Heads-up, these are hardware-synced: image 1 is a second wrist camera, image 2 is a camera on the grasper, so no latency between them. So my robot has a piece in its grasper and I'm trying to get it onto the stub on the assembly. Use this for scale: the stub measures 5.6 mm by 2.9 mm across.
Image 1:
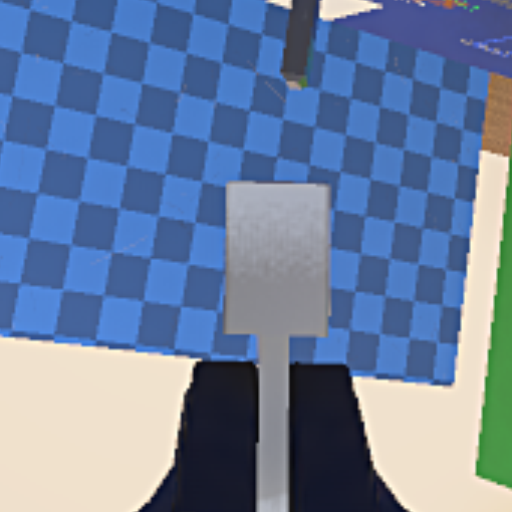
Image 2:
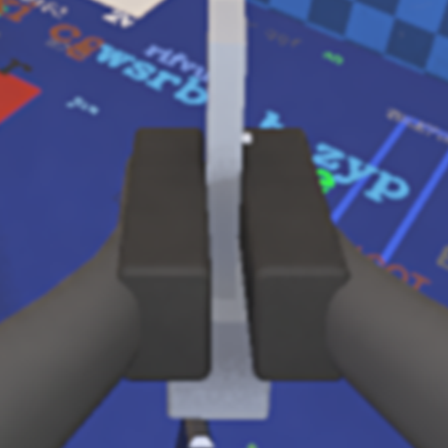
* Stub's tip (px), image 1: (293, 85)
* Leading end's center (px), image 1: (275, 187)
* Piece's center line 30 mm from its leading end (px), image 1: (271, 465)
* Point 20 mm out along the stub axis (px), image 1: (267, 255)
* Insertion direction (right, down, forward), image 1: [0.16, -0.97, 0.18]
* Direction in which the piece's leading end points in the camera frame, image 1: [0.02, -0.98, 0.20]
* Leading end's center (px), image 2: (217, 368)
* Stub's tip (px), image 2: (198, 423)
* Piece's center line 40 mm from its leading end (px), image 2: (224, 90)
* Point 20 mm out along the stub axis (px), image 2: (224, 312)
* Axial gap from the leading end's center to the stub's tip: 12.4 mm
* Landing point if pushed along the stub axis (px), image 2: (201, 434)
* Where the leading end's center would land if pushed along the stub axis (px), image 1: (291, 82)

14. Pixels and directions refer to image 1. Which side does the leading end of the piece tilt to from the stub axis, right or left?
Left

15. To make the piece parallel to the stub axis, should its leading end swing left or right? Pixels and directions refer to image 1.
Right

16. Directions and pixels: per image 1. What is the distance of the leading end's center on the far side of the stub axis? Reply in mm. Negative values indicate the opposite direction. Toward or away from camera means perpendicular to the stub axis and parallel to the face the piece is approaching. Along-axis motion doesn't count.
-1.6

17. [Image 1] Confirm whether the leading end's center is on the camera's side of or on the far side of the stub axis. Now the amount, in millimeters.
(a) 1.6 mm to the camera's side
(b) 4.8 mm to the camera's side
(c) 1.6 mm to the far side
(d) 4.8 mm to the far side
a

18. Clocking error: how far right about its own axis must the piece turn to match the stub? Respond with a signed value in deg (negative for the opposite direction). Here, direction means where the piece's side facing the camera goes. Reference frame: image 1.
-9

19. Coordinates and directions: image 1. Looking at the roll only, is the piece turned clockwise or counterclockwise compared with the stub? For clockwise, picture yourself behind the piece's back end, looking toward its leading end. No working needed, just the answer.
Clockwise

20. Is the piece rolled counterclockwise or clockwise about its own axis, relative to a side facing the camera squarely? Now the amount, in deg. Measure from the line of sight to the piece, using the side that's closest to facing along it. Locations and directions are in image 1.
Clockwise, 3°

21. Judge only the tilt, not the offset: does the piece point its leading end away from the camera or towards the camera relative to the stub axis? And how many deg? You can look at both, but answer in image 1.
Away, 1°

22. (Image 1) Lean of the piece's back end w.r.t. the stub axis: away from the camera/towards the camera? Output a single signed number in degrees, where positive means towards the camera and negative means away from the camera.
1
